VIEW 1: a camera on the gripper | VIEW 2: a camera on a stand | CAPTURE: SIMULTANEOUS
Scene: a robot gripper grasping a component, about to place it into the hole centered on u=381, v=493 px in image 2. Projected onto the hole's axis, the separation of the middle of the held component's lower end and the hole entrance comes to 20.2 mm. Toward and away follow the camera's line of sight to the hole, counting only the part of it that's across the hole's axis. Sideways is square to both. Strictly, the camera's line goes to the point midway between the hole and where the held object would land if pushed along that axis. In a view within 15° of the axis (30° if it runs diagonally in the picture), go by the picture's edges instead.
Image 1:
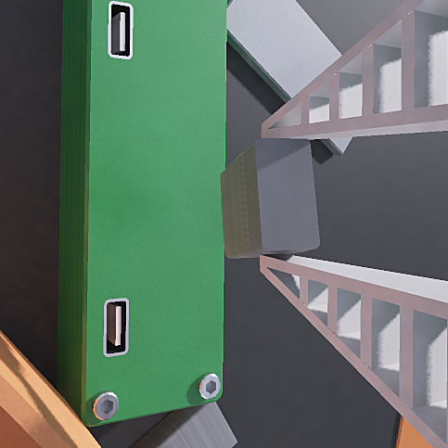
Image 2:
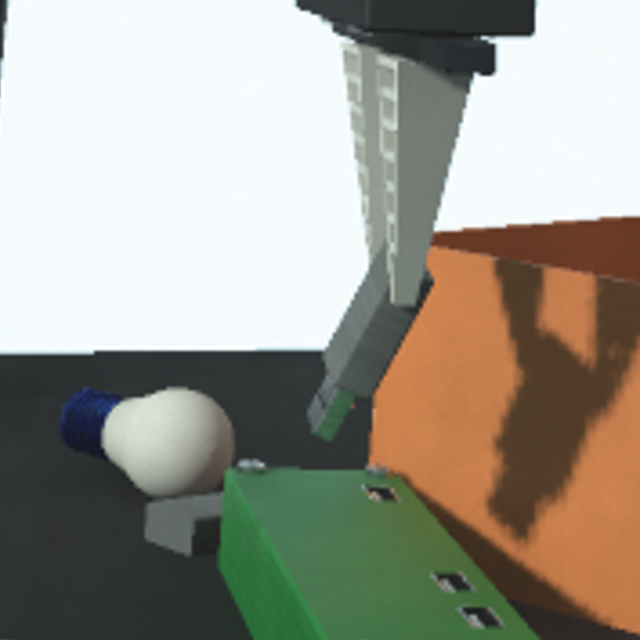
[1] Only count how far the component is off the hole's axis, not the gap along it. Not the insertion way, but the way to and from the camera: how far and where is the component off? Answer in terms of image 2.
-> 30.9 mm too close to the camera
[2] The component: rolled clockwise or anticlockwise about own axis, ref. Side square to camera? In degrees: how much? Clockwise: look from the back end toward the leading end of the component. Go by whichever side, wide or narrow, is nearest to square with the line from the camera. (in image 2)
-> Unclear from this view: probably between 9° anticlockwise and 39° anticlockwise. A closer look or another angle would help.
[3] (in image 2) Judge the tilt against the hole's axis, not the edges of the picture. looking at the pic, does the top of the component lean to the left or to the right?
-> right
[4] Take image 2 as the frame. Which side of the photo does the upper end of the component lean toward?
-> The right.
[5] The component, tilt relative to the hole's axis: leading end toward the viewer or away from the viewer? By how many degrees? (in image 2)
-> Away, 7°
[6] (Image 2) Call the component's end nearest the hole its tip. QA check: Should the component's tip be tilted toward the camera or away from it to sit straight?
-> The tip should be tilted 7° toward the camera.
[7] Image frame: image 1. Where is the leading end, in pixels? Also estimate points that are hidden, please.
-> (231, 220)
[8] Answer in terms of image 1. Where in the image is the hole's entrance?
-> (116, 327)
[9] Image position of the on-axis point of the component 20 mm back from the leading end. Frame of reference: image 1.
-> (253, 209)
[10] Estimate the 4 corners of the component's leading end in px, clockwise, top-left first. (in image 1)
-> (220, 194), (239, 194), (242, 246), (223, 246)
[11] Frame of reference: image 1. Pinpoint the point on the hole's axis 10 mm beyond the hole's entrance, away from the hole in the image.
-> (132, 338)
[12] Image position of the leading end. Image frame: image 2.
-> (319, 427)
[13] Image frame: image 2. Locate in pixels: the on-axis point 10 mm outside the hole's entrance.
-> (384, 449)
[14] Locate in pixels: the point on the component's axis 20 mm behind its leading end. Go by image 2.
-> (363, 346)
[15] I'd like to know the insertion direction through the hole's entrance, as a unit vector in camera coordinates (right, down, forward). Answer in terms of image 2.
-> [-0.08, 0.99, 0.10]
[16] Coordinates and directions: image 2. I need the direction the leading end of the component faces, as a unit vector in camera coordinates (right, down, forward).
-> [-0.48, 0.86, 0.17]
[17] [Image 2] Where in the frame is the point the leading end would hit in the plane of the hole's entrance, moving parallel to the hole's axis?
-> (312, 522)
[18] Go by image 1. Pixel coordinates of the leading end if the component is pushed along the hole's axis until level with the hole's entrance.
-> (188, 214)
